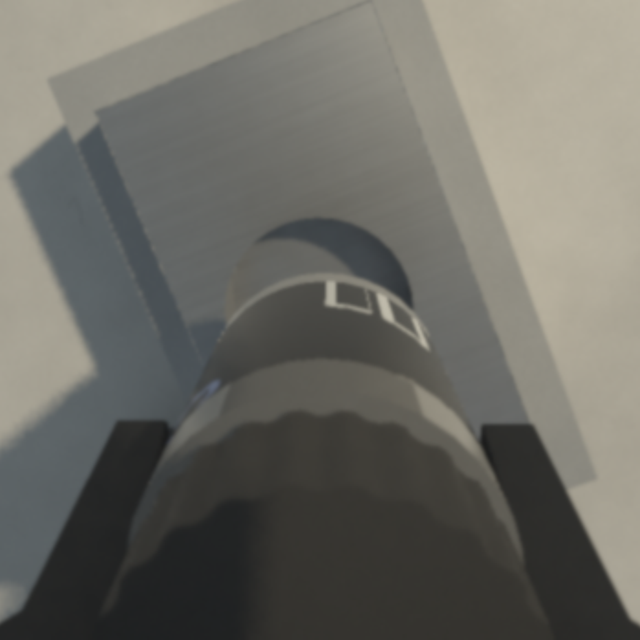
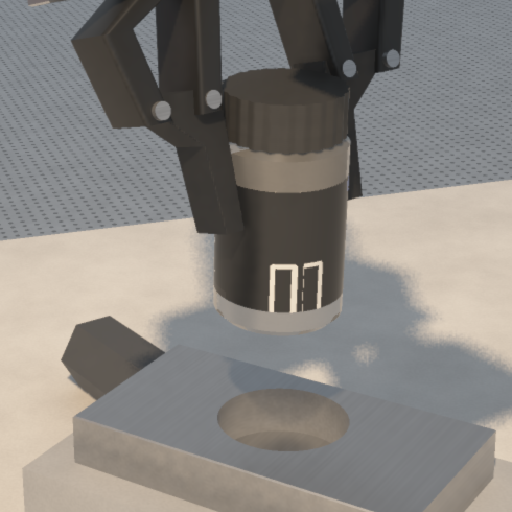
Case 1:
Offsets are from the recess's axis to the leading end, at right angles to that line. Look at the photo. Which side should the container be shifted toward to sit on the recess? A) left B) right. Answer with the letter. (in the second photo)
B
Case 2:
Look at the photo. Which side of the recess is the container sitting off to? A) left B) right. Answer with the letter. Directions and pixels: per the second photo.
A
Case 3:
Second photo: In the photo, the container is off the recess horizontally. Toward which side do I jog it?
The right side
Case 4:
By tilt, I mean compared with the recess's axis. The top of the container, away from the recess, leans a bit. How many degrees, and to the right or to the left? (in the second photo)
2° to the right
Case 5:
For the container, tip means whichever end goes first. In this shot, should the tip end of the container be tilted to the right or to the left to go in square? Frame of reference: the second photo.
It should be tilted to the right.
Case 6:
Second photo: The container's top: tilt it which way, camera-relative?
Away from the camera.
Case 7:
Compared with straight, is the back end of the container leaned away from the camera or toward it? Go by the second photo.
Toward the camera
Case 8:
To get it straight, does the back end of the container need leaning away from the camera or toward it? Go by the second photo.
Away from the camera
